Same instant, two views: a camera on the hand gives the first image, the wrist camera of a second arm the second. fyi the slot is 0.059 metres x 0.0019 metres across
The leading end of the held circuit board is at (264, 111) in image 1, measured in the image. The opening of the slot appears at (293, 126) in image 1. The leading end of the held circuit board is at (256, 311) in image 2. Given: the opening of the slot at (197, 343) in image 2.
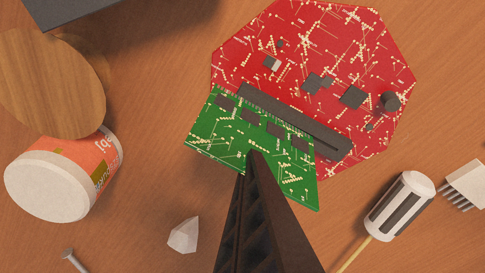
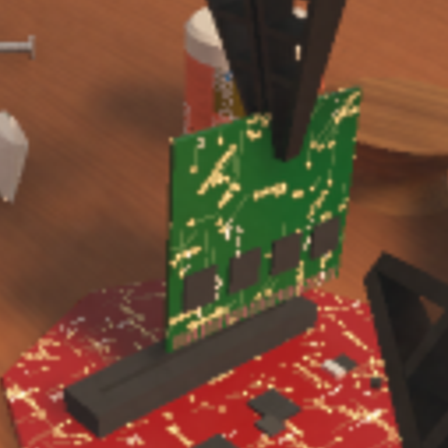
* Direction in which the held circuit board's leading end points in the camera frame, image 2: [-0.02, 0.74, 0.68]
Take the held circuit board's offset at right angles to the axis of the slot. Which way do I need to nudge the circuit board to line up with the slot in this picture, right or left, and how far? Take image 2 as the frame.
Left, 14.1 mm
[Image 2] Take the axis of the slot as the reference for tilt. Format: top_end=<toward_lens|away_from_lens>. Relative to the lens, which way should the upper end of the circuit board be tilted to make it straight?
top_end=toward_lens
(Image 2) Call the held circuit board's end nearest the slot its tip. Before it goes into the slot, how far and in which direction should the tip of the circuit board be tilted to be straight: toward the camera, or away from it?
2° away from the camera
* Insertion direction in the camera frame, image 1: [0.10, -0.55, 0.83]
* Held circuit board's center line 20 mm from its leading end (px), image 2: (262, 242)
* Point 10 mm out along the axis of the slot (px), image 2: (198, 309)
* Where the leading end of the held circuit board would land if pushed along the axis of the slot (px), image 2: (255, 318)
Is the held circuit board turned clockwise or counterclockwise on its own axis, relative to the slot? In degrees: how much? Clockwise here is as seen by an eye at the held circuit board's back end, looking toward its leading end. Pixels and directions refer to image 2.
0°
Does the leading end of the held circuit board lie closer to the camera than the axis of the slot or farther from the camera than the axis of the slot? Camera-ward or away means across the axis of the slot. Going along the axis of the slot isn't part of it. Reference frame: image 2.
Farther
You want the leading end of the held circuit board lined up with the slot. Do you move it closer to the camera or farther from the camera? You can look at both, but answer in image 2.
Closer
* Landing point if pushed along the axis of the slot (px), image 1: (265, 109)
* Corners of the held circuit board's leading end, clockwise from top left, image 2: (166, 349), (331, 276), (335, 278), (170, 352)
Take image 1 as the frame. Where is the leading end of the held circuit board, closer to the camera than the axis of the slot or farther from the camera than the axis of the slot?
Closer
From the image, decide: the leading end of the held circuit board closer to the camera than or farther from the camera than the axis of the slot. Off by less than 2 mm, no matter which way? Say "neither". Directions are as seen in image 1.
Closer
